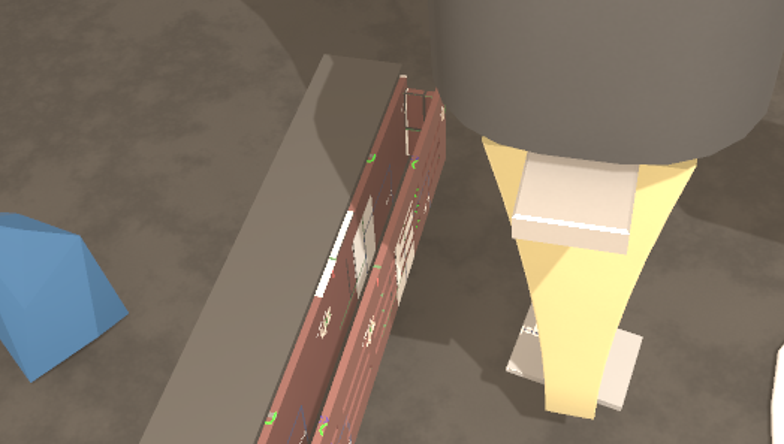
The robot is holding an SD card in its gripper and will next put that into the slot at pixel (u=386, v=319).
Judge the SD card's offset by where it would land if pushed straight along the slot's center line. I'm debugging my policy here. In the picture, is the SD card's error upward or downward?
Upward
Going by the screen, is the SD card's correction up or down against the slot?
The correction is down on the screen.
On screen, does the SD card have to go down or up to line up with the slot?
Down
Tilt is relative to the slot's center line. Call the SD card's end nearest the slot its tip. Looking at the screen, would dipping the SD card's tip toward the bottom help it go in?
Yes
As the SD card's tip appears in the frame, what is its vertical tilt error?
Tip tilted up
